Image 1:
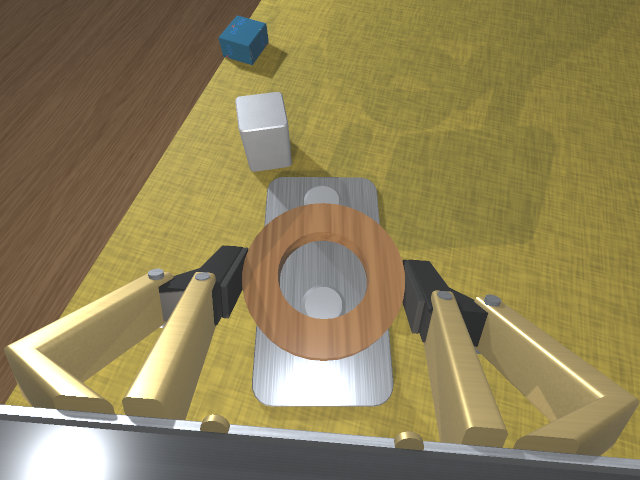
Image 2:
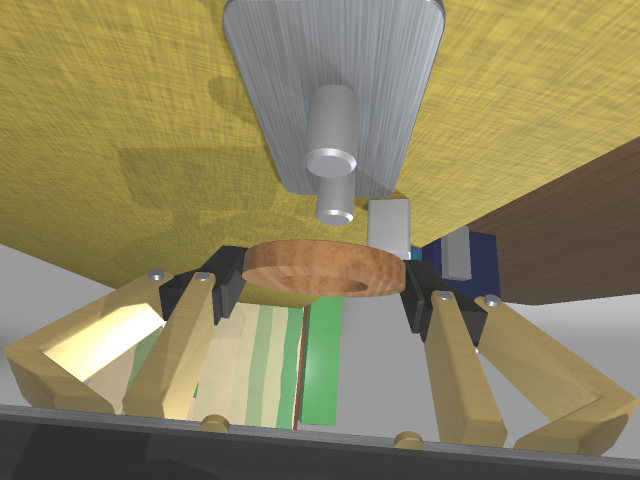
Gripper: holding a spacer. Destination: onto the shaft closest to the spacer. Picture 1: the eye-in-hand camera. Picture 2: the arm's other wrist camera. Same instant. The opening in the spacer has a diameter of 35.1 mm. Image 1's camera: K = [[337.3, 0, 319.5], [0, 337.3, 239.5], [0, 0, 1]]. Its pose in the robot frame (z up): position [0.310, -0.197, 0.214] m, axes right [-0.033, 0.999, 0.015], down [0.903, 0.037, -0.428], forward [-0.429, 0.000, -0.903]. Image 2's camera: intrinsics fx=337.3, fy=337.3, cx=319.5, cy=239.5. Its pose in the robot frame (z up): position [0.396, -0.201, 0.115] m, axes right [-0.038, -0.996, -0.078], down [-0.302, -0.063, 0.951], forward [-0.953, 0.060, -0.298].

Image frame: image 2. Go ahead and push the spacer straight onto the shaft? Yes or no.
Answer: Yes. It's lined up and straight, so slide it straight on.
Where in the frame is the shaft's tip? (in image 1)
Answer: [323, 304]
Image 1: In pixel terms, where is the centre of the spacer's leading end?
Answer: [323, 280]
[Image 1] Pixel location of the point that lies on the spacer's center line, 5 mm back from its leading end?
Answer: [323, 275]
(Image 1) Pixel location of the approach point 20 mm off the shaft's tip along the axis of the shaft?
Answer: [324, 293]
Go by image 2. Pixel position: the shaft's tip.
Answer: [329, 167]
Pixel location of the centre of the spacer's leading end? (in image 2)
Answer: [324, 263]
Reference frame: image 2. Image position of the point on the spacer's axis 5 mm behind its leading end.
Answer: [323, 275]
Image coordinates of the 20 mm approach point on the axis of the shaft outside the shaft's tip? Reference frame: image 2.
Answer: [325, 209]
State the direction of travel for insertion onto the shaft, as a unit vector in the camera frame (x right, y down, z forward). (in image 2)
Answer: [0.08, -0.95, 0.30]
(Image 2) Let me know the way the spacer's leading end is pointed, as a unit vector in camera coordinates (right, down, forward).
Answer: [0.08, -0.95, 0.30]
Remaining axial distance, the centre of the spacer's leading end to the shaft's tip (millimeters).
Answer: 43 mm
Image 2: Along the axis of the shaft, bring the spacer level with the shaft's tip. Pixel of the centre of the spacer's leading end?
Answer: [331, 166]
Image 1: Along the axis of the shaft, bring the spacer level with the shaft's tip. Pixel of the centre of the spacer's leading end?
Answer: [321, 306]
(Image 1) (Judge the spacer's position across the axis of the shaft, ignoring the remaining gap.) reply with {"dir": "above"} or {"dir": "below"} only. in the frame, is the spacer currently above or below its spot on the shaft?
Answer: {"dir": "below"}
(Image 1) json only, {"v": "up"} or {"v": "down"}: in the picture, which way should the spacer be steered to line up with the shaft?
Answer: {"v": "up"}
